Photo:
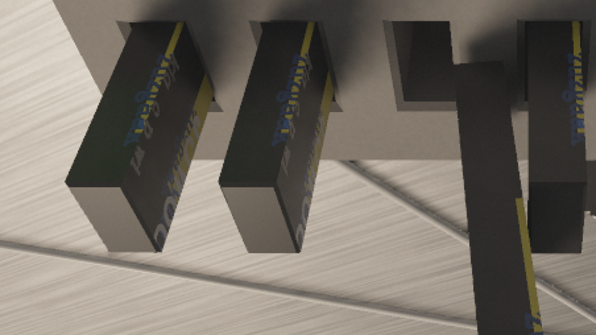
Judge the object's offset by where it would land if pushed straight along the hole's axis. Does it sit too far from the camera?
Yes.
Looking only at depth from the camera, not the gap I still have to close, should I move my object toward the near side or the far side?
Toward the near side.
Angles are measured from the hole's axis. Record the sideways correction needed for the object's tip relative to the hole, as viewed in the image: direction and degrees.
Right, 7°
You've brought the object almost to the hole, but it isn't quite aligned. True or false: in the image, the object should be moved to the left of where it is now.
True
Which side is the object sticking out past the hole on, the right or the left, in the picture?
right
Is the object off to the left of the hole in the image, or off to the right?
It's off to the right.
